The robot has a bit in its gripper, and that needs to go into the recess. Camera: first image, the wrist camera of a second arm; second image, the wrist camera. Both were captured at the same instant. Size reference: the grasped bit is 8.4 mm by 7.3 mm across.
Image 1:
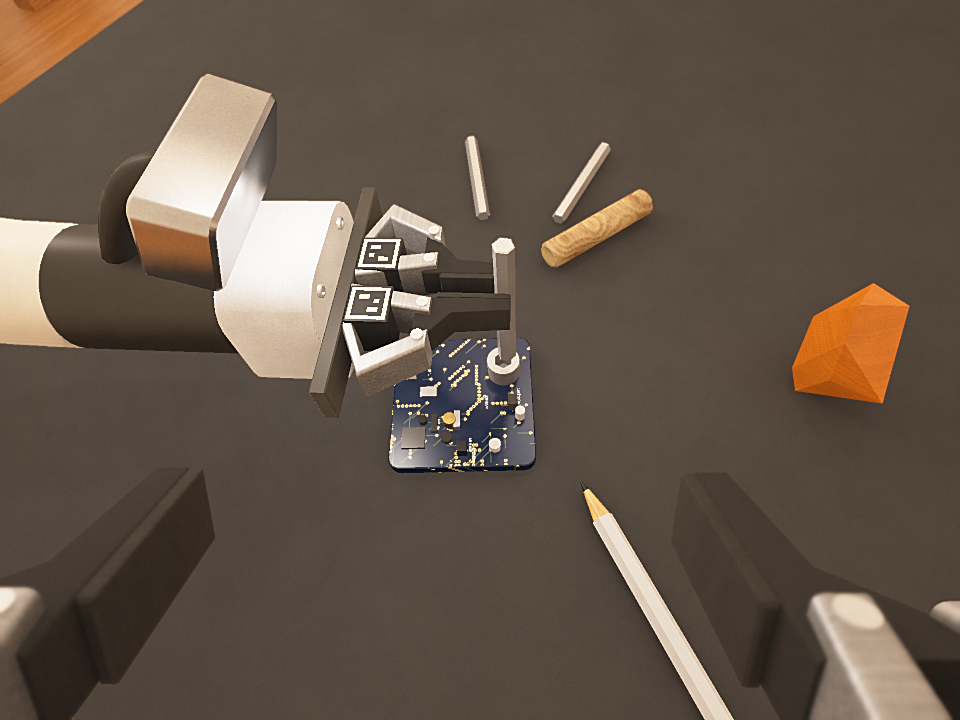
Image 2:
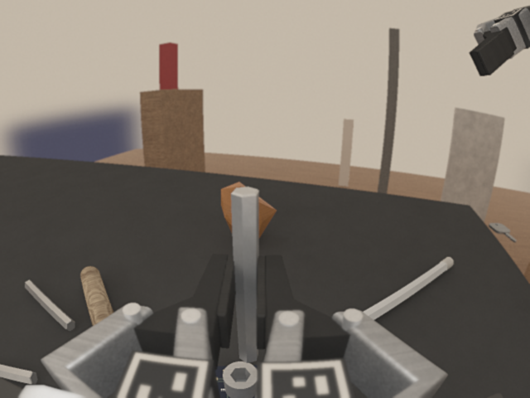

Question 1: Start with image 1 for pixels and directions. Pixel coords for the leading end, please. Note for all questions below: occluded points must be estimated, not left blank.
(507, 354)
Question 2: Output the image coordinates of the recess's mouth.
(503, 360)
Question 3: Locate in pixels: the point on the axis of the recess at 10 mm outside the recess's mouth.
(502, 348)
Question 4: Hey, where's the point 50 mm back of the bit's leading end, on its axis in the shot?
(504, 285)
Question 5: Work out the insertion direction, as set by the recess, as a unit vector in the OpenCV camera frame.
[0.06, 0.53, 0.85]
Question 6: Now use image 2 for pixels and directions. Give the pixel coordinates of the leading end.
(249, 356)
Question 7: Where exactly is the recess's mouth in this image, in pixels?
(240, 374)
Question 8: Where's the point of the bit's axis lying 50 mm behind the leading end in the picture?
(246, 258)
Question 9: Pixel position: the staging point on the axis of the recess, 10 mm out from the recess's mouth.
(239, 361)
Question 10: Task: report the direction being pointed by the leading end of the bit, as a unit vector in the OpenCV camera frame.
[-0.01, 0.94, 0.35]
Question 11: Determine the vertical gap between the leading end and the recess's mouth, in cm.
1.12 cm
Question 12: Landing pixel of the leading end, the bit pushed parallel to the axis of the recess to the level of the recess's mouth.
(249, 371)
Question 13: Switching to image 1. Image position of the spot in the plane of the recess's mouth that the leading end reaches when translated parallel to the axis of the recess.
(507, 367)
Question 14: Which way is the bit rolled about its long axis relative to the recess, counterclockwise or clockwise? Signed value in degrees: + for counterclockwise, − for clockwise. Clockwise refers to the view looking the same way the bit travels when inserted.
16
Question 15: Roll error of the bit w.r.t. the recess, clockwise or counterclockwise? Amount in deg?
Counterclockwise, 16°
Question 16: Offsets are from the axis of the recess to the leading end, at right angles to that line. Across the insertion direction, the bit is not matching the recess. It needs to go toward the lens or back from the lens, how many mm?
Back from the lens, 4.1 mm.
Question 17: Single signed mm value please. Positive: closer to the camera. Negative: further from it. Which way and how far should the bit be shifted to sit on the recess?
-4.1
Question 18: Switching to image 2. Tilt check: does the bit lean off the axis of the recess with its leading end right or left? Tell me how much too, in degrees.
0°
